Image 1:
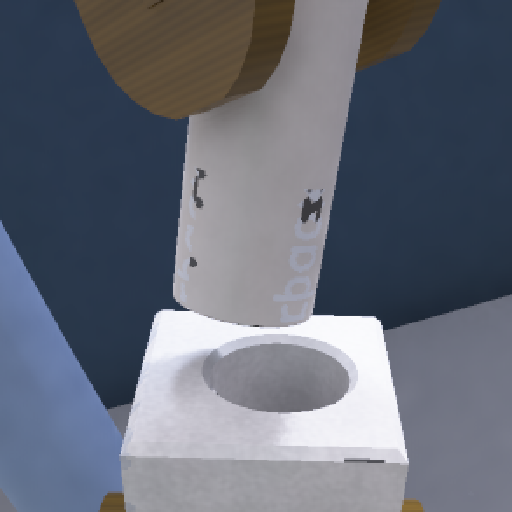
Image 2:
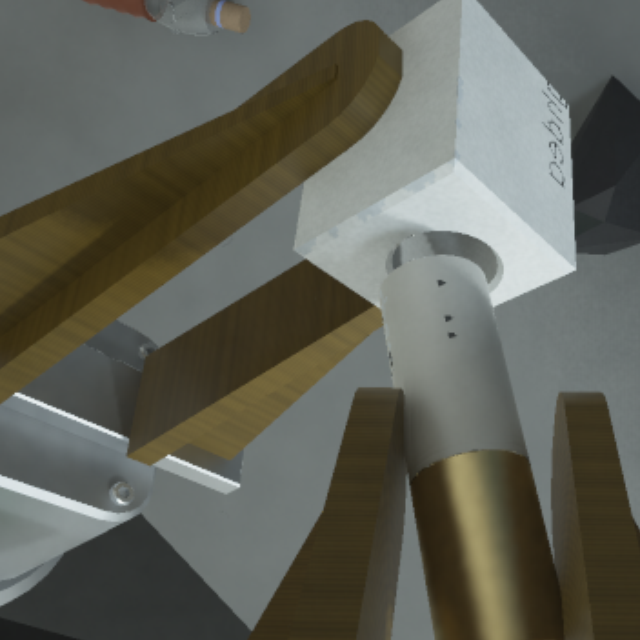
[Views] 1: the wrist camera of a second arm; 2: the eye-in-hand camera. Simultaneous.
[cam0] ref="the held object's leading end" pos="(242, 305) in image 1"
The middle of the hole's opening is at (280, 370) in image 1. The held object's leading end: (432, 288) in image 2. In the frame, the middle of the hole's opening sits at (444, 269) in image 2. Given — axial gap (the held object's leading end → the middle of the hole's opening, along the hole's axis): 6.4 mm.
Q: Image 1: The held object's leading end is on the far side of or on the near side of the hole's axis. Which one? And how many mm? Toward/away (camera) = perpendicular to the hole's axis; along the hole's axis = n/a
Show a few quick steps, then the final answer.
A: Image 1: leading end at (242, 305), hole at (280, 370)
Image 2: leading end at (432, 288), hole at (444, 269)
Let g be the gap along the axis, d the offset away from image 1's camera, and s the offset to the right in image 1
s ≈ -4.1 mm
In image 1 it looks 6.4 mm out along the axis: 0.87 g + 0.5 d + 0.01 s = 6.4
In image 2 it looks 2.5 mm out along the axis: 0.79 g - 0.42 d + 0.45 s = 2.5
Solving: g = 6.4 mm, d = 1.7 mm
=> 1.7 mm to the far side

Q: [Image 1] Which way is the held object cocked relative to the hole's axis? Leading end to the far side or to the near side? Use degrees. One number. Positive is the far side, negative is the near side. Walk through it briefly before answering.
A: If it were straight, the held object would be seen about 64° from end-on
It's seen about 74° from end-on
Its back end leans 74 - 64 = 10° to the far side, so its leading end points to the near side
=> -10

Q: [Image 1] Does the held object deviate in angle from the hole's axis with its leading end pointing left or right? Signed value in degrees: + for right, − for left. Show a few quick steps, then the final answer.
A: Leading end at (242, 305)
20 mm back along its center line: (272, 89)
If it were straight, that would be at (243, 92)
The difference has a component of 28.4 px right
At about 11.29 px/mm, that's 28.4 / 11.29 = 2.5 mm
Its back end leans asin(2.5 / 20) = 7° that way, so its leading end points left
=> -7

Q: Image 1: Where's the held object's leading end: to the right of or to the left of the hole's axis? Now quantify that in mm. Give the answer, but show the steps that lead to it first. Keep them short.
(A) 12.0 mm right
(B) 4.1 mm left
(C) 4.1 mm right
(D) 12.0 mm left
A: Leading end at (242, 305), hole at (280, 370)
Gap along the axis ≈ 6.4 mm
Pushed straight in, it lands at (242, 361)
Its miss has a component of 38.3 px left
Scale that way ≈ 9.44 px/mm
Offset = 38.3 / 9.44 = 4.1 mm
=> B

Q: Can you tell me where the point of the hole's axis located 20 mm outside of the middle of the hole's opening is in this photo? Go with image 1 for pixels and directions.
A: (287, 176)

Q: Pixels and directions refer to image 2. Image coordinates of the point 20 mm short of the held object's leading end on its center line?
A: (458, 418)

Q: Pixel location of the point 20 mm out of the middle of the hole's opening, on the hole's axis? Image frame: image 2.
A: (438, 393)

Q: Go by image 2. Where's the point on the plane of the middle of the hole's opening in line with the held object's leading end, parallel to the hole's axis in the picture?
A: (434, 250)

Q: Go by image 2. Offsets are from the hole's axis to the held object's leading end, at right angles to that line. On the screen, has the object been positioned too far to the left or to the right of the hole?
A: It has been positioned too far to the left.

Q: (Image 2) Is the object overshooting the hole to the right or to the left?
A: left

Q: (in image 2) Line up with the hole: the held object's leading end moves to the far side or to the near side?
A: Far side

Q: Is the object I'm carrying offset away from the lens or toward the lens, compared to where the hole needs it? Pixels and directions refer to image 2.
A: It's offset toward the lens.
